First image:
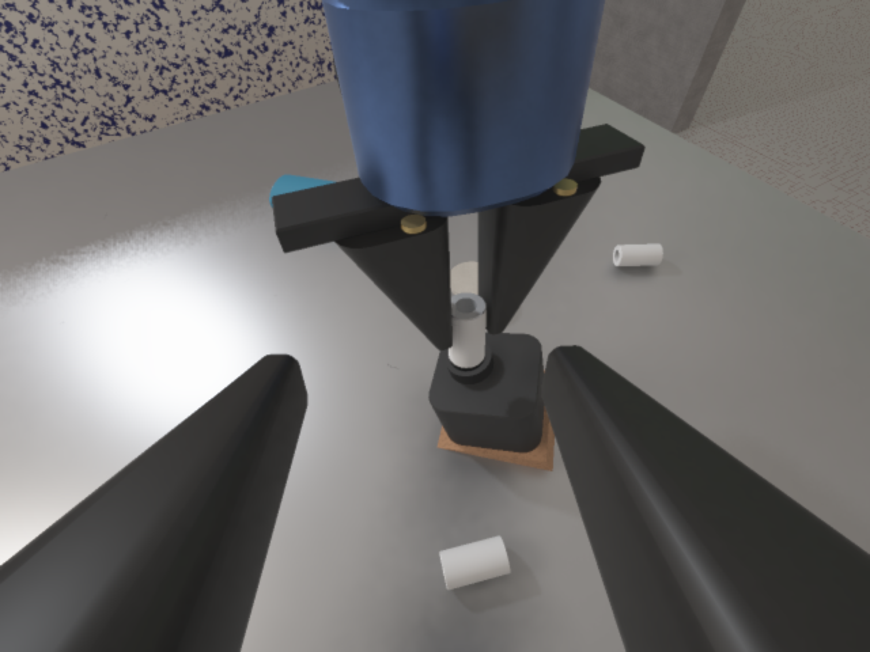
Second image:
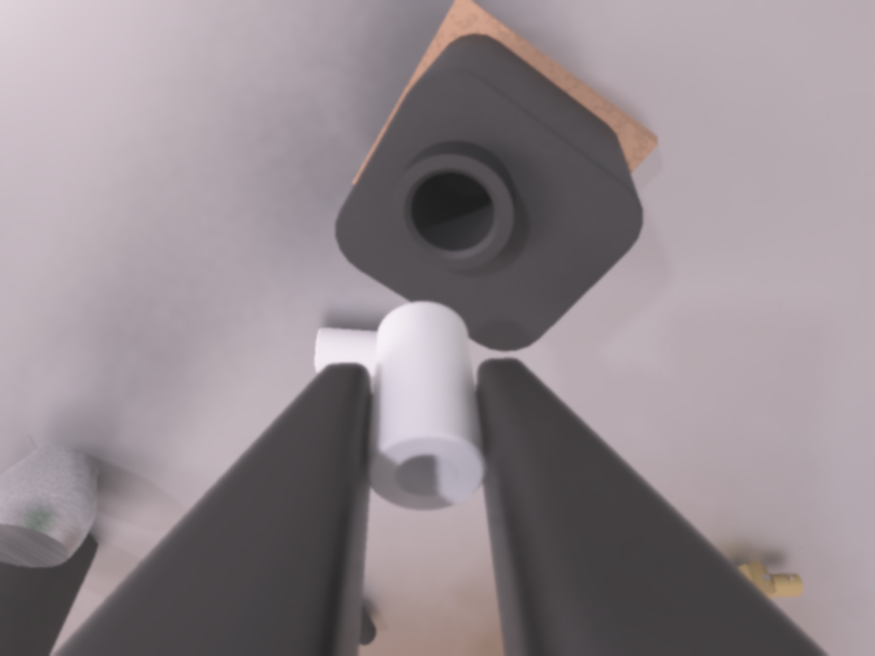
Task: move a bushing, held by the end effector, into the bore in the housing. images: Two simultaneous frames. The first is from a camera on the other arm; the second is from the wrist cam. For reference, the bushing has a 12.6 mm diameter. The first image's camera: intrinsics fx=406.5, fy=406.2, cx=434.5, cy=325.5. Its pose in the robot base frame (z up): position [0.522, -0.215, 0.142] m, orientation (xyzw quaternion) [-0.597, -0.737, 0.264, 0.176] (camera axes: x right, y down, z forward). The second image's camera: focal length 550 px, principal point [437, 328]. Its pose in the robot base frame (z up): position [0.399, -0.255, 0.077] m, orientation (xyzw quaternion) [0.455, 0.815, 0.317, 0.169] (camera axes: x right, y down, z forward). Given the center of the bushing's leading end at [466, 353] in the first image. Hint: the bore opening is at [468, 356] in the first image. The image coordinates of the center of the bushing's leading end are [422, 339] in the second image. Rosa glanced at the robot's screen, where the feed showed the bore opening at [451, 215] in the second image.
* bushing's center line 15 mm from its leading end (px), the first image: [466, 324]
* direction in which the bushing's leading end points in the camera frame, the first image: [0.06, 0.68, 0.73]
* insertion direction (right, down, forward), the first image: [0.25, 0.62, 0.75]
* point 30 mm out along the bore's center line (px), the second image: [413, 330]
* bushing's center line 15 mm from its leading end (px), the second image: [424, 417]
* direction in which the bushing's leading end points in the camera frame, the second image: [-0.04, -0.59, 0.81]
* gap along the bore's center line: 17.0 mm
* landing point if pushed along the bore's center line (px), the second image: [441, 277]
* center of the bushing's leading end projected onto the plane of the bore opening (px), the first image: [475, 378]
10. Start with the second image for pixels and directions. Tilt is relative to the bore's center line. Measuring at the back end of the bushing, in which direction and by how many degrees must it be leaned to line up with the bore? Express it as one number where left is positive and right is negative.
+11°
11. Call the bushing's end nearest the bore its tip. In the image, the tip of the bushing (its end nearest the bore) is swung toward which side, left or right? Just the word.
left
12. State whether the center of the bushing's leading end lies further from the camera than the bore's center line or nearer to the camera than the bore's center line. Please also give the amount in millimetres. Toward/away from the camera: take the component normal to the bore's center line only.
11.1 mm further
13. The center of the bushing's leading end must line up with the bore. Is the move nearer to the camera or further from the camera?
nearer
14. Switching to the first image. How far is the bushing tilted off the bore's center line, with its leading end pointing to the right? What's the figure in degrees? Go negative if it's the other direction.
-11
